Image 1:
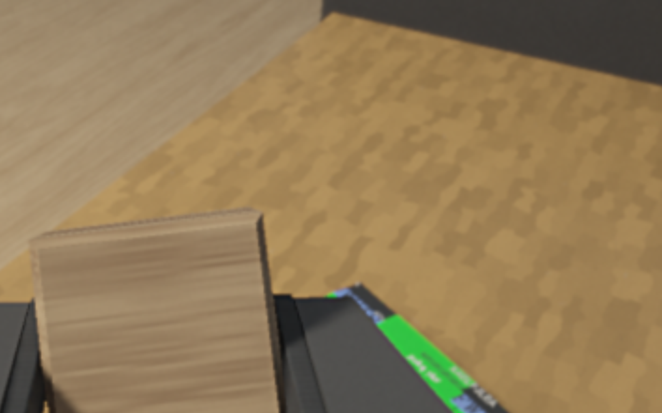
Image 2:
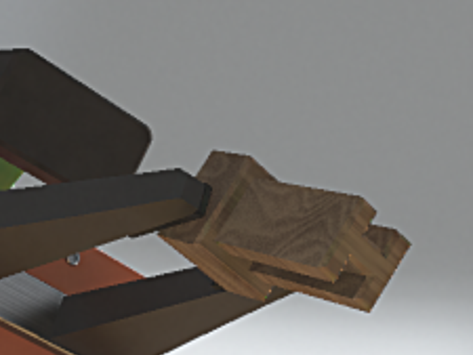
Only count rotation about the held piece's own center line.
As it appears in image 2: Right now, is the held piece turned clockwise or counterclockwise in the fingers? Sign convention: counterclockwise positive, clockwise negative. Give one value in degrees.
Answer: -6.1
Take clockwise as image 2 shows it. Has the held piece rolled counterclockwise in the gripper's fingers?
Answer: no
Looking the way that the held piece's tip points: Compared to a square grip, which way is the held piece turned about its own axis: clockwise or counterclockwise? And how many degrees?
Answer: counterclockwise, 6.1 degrees
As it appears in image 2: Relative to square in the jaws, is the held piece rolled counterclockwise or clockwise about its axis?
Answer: clockwise
